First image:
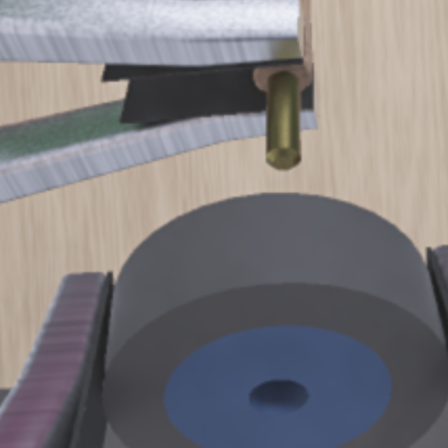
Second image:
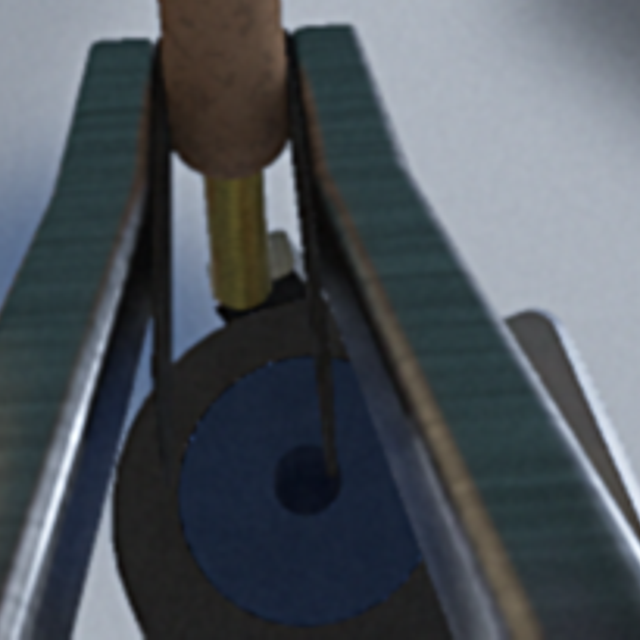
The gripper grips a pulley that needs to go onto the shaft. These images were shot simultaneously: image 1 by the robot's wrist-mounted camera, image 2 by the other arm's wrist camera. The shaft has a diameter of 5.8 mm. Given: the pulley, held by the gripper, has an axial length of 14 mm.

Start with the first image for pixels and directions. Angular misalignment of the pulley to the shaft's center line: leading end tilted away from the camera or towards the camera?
away
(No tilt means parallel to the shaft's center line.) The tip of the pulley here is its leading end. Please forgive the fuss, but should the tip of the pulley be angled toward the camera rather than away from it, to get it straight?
Yes
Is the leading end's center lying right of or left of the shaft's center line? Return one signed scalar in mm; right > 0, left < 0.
-1.6
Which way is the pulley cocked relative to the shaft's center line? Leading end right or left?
left
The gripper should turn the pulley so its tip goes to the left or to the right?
So the tip goes to the right.
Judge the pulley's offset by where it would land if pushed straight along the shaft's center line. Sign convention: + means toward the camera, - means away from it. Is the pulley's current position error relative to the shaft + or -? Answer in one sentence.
The error is +.
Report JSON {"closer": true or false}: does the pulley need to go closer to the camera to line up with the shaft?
{"closer": false}
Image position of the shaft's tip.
(283, 164)
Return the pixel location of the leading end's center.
(272, 300)
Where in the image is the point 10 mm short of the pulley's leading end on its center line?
(276, 366)
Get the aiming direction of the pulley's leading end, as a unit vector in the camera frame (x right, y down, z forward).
[-0.05, -0.56, 0.83]
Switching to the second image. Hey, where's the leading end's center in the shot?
(307, 479)
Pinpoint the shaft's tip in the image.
(242, 291)
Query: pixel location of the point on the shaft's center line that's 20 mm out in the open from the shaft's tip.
(253, 430)
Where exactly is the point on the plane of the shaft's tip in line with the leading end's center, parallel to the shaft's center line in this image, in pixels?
(296, 294)
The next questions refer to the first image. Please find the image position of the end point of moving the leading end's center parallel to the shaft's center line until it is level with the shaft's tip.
(273, 144)
